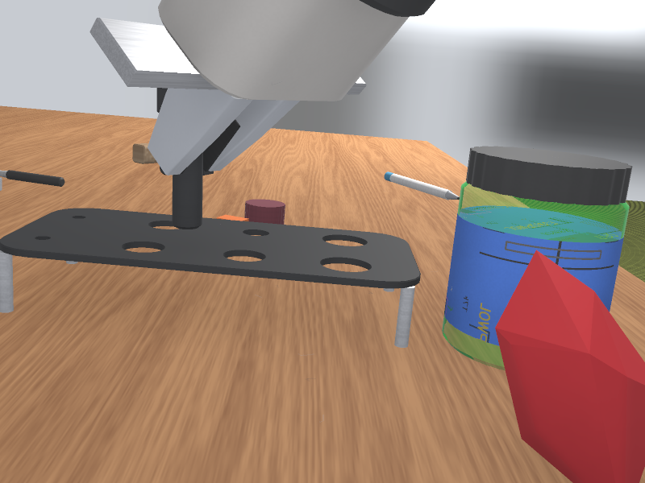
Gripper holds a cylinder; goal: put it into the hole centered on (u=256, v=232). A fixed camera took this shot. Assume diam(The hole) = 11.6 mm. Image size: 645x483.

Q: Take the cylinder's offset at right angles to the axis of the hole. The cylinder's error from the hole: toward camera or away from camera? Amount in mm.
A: Toward camera, 29.5 mm.

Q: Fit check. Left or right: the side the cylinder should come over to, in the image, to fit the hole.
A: Right

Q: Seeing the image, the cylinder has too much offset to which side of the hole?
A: The left

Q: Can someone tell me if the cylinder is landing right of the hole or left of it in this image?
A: It's landing left of it.
